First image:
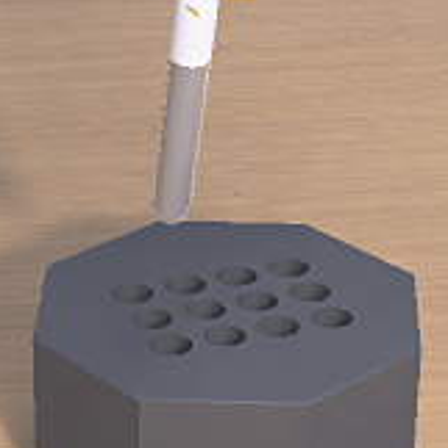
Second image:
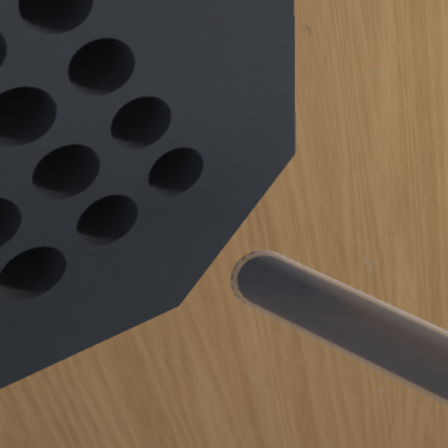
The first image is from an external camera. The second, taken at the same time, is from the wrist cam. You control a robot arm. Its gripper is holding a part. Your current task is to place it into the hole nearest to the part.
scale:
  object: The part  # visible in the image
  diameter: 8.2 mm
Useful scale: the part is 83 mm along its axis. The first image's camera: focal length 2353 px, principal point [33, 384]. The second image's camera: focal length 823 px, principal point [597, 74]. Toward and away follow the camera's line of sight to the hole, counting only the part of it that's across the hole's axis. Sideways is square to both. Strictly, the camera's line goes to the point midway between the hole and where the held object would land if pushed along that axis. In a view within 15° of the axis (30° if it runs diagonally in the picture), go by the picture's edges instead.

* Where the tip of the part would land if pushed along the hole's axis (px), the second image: [151, 183]
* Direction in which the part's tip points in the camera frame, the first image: [-0.06, 0.74, 0.67]

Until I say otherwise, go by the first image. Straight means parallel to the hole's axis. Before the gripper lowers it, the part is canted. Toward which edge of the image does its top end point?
Right

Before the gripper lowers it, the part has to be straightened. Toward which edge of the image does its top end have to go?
Left

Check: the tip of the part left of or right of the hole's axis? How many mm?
Left, 0.4 mm
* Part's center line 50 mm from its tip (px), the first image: [194, 19]
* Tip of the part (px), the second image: [241, 269]
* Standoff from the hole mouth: 27.7 mm
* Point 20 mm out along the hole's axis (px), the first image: [171, 262]
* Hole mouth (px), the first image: [170, 345]
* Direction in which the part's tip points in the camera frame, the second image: [-0.88, -0.25, 0.40]
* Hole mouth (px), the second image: [176, 171]

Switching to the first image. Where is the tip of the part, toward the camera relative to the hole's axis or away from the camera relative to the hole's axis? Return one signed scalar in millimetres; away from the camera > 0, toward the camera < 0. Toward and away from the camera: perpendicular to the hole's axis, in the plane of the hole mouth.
4.2
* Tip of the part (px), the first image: [169, 220]

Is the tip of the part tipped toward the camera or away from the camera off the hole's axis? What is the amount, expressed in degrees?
Away, 12 degrees
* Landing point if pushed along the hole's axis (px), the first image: [168, 335]
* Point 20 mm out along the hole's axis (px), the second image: [239, 229]
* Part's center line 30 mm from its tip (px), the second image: [399, 344]

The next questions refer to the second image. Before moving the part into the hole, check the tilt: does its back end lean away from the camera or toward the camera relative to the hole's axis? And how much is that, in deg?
Away, 1 degree

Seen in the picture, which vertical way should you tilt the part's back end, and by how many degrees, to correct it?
Down, 13°

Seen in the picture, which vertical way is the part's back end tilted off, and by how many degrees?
Up, 13°
